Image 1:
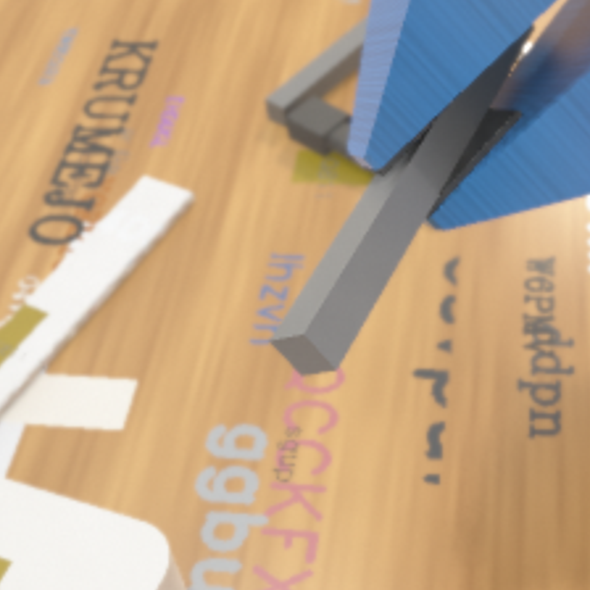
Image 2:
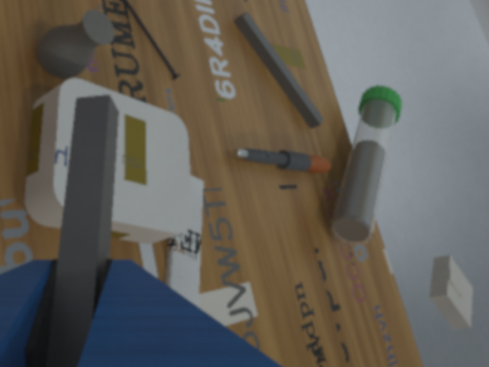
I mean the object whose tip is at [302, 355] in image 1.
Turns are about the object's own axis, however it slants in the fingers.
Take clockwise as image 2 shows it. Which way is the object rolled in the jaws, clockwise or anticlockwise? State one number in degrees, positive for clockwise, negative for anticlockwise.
-10
